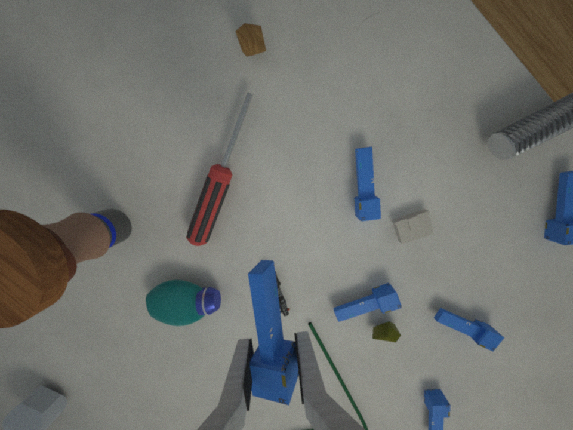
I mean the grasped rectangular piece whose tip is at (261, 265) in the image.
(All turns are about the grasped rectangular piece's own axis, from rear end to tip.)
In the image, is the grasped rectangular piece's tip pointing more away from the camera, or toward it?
toward
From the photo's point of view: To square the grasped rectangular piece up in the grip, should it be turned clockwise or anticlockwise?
anticlockwise
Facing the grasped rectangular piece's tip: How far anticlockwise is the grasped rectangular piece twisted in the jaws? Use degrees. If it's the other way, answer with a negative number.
-21
